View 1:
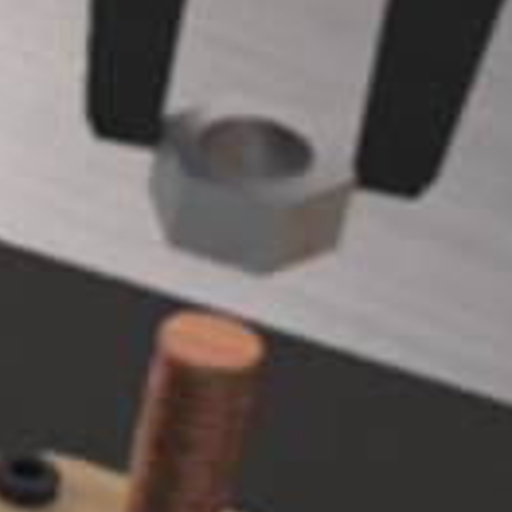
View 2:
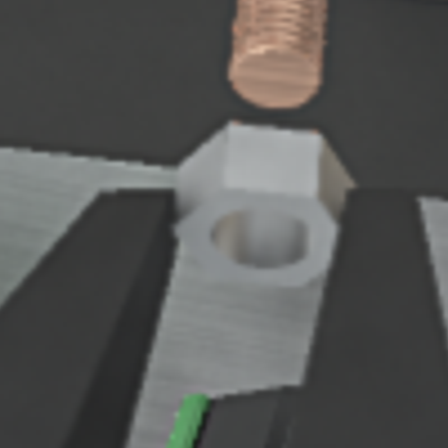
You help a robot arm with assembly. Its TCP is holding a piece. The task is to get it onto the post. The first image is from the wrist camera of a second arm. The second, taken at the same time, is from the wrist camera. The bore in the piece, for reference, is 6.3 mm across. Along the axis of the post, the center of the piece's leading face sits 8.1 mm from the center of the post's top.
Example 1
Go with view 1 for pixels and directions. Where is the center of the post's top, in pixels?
[211, 339]

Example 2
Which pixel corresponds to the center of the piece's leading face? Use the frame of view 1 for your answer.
[240, 222]

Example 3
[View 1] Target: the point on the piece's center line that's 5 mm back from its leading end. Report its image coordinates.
[257, 149]

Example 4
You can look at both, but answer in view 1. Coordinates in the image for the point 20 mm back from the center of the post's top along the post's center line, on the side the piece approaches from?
[280, 37]

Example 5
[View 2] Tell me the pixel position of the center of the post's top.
[275, 79]

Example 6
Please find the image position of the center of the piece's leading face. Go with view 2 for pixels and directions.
[268, 173]

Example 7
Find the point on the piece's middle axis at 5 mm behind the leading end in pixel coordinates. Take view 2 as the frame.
[262, 237]

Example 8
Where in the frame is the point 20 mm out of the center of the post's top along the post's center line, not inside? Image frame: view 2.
[252, 324]

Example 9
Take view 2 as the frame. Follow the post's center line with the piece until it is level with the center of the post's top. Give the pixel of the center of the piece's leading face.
[277, 79]

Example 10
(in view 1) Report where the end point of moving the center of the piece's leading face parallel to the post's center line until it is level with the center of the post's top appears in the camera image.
[213, 339]

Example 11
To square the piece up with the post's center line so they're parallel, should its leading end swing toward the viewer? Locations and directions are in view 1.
yes
